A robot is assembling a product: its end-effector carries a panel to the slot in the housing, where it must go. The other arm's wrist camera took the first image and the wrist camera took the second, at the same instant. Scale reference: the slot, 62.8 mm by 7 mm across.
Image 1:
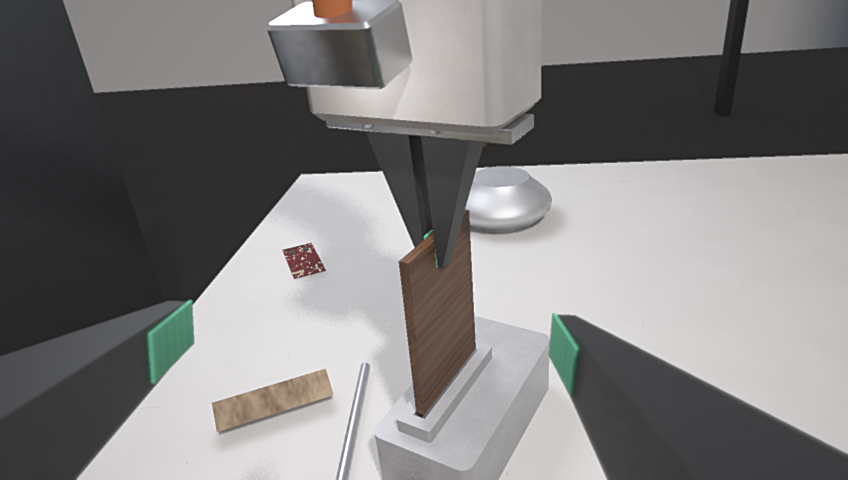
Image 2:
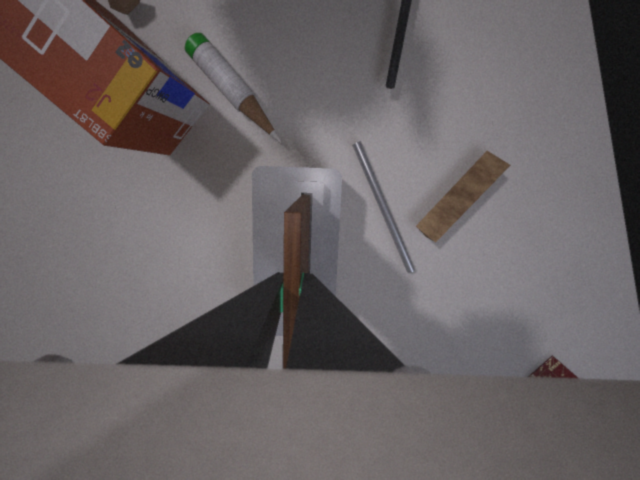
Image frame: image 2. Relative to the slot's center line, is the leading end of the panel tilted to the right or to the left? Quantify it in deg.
0 degrees

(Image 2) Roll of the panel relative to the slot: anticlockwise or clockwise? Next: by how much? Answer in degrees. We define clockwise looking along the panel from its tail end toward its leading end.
0 degrees

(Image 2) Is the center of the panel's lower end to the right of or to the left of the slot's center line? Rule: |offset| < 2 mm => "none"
none
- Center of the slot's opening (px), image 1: (447, 379)
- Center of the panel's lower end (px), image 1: (447, 378)
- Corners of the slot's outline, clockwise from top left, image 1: (467, 346), (477, 349), (424, 419), (413, 414)
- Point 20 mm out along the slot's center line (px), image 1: (445, 351)
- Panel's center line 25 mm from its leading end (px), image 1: (445, 341)
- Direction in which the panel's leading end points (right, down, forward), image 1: [0.08, 0.89, 0.45]
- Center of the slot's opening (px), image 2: (305, 242)
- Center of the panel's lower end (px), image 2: (305, 243)
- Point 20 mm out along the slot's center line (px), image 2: (303, 250)
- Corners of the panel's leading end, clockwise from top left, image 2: (302, 194), (310, 194), (307, 288), (300, 287)
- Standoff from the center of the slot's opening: 1.3 mm
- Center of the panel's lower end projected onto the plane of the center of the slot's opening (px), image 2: (305, 242)
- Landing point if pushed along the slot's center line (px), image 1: (448, 379)

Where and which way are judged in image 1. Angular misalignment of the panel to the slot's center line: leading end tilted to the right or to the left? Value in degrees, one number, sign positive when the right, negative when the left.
0
